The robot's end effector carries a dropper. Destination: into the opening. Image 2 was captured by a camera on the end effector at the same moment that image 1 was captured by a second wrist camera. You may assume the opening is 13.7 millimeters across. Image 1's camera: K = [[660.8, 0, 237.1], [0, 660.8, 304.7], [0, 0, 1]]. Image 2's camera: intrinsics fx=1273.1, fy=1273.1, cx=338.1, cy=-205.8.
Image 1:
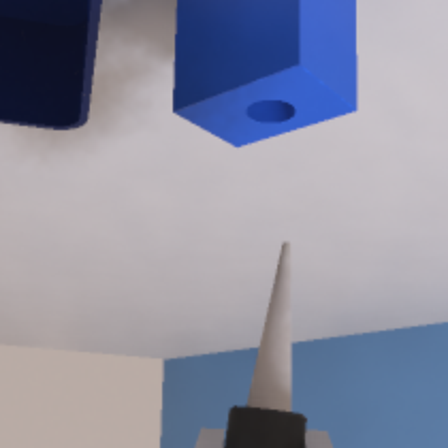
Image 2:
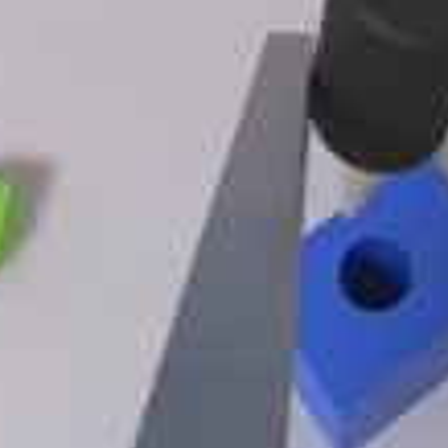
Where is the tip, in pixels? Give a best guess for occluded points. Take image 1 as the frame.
(286, 243)
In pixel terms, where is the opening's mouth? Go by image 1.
(270, 111)
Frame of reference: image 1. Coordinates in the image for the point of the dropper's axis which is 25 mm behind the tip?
(276, 336)
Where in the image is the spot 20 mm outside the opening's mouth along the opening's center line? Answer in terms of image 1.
(270, 181)
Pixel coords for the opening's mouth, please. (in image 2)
(375, 273)
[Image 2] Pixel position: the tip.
(349, 211)
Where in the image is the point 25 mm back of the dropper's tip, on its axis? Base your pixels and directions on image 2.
(365, 155)
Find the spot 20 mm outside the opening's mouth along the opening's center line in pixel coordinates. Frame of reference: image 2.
(376, 239)
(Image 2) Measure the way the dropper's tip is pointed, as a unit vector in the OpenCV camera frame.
[-0.09, 0.59, 0.80]
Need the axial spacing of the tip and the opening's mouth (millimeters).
37.5
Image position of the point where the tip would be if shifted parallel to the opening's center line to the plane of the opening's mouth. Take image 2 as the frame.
(350, 279)
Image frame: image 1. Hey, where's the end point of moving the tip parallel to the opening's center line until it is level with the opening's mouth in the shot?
(287, 110)
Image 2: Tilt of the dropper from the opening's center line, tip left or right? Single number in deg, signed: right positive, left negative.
-6
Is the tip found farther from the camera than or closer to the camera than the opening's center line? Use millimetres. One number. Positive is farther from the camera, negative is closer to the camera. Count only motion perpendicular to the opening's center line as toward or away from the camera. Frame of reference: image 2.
-1.1
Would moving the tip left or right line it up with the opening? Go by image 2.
right
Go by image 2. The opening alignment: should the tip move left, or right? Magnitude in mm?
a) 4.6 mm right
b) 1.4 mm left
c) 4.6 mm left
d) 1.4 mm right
a
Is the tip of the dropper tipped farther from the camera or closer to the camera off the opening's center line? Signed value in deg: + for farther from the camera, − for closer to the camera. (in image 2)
0
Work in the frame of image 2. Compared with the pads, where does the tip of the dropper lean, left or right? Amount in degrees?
6° left
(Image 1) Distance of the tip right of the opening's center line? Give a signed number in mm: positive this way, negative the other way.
+4.6
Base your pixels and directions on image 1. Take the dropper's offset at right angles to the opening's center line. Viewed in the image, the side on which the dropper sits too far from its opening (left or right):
Right
